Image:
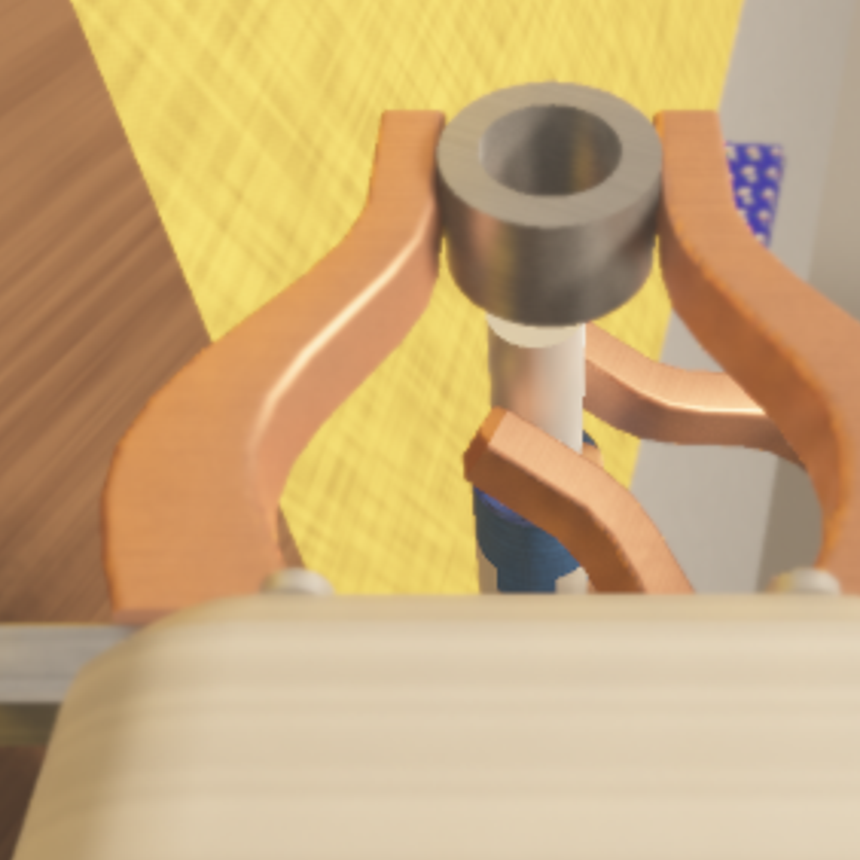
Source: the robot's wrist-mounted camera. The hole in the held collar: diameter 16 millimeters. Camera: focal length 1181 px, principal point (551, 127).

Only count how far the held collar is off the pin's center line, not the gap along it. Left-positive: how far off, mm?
-1.9 mm

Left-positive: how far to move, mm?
1.9 mm

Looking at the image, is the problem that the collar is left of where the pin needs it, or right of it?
It's right of it.

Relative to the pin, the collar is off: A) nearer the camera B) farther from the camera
A
